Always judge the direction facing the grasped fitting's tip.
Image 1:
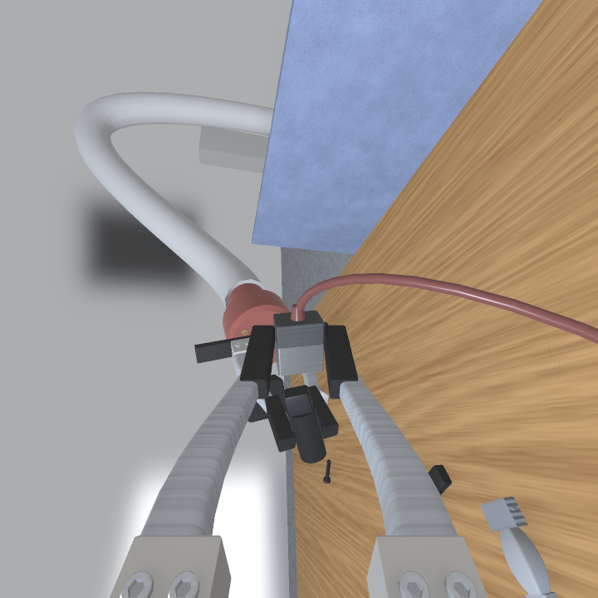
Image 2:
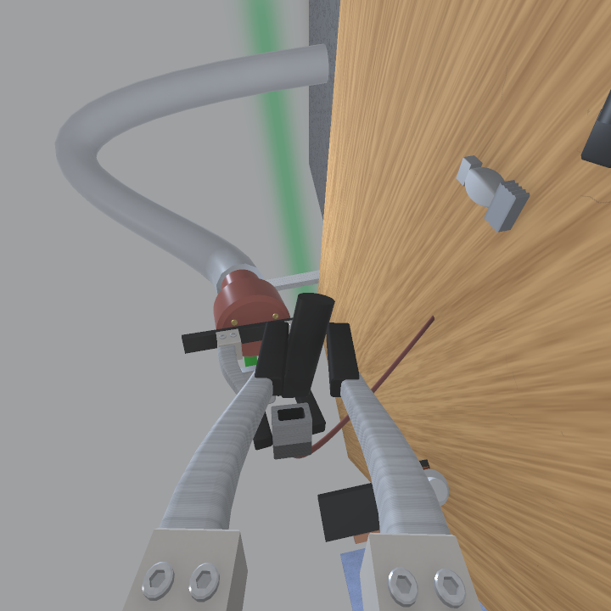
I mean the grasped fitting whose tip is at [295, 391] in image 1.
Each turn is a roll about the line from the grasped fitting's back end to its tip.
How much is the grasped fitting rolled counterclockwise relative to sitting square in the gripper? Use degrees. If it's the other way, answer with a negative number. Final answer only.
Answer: -17.8
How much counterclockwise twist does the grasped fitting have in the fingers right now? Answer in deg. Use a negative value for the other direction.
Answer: -17.8
